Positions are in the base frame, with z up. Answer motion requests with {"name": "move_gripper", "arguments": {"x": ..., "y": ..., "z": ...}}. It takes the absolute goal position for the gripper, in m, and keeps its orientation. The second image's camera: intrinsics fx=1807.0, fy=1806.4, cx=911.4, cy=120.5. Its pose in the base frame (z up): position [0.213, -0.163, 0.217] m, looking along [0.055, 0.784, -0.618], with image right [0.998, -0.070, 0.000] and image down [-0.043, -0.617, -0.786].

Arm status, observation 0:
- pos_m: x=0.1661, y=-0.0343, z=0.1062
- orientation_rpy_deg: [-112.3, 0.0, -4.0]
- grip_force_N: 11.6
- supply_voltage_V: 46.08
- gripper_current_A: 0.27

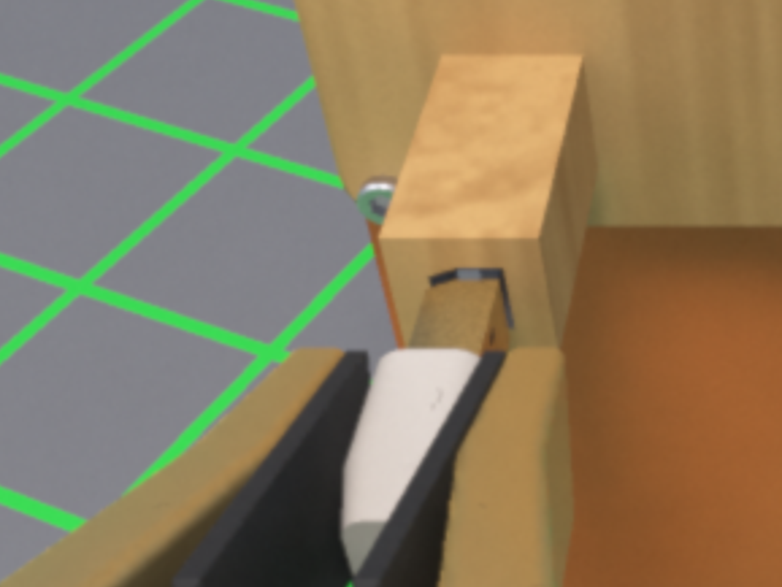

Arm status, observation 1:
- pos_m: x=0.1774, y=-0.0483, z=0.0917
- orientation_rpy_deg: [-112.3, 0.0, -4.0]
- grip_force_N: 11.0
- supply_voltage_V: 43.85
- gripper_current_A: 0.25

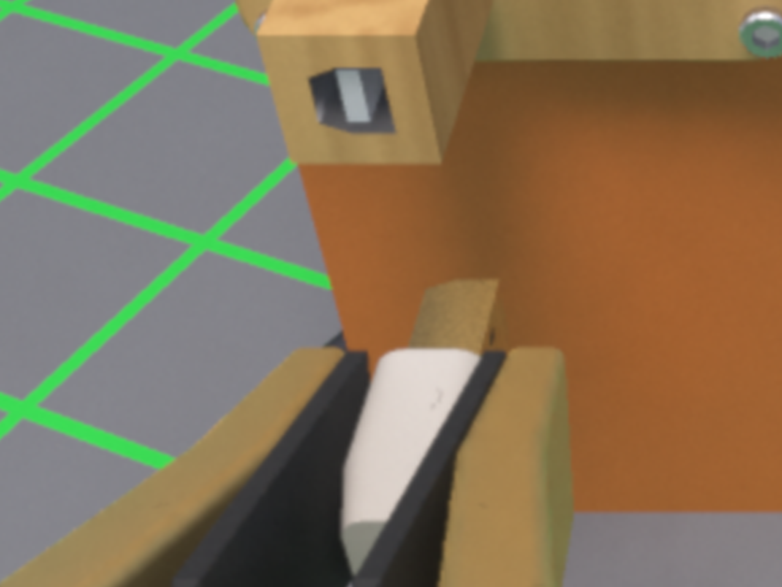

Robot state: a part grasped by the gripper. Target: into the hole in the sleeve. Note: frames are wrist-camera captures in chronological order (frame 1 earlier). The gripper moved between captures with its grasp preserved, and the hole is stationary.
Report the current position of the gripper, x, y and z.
x=0.1774, y=-0.0483, z=0.0917
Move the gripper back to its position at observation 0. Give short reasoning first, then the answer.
Now at x=0.1774, y=-0.0483, z=0.0917
Move by x=-0.0113, y=0.0140, z=0.0145
x: 0.1774 - 0.0113 = 0.1661
y: -0.0483 + 0.0140 = -0.0343
z: 0.0917 + 0.0145 = 0.1062
So: {"name": "move_gripper", "arguments": {"x": 0.1661, "y": -0.0343, "z": 0.1062}}
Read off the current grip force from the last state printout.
11.0 N
